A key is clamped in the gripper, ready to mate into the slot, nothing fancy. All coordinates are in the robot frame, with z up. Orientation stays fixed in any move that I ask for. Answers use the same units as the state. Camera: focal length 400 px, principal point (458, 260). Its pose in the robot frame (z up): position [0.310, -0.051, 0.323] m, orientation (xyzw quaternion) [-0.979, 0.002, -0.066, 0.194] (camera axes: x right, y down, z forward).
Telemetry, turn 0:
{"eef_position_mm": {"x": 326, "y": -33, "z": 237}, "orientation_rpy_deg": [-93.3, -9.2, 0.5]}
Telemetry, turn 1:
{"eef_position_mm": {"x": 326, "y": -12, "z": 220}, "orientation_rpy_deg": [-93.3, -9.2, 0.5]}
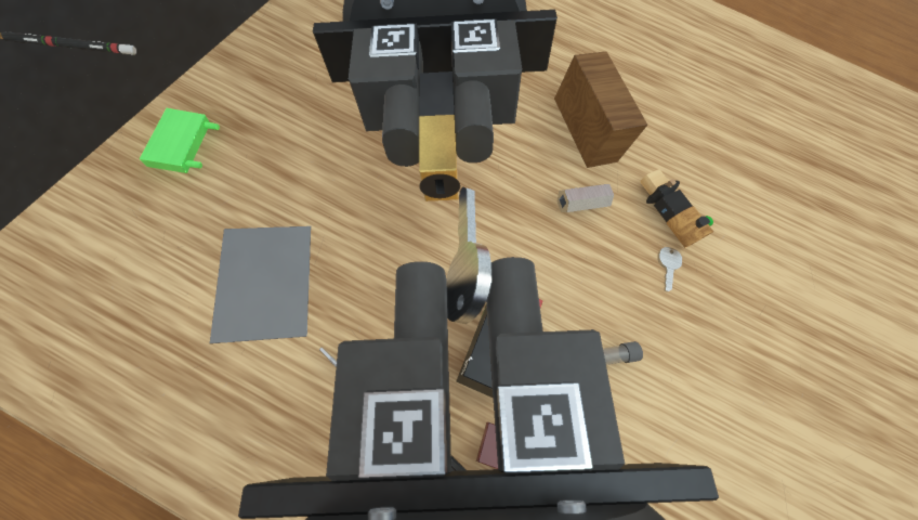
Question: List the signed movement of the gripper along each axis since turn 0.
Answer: {"x": 0, "y": 21, "z": -17}
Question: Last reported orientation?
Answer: [-93.3, -9.2, 0.5]
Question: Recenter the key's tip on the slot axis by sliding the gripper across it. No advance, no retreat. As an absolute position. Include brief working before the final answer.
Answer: Now at {"x": 326, "y": -12, "z": 220}
Move by {"x": -7, "y": -1, "z": -9}
x: 326 - 7 = 319
y: -12 - 1 = -13
z: 220 - 9 = 211
Answer: {"x": 319, "y": -13, "z": 211}
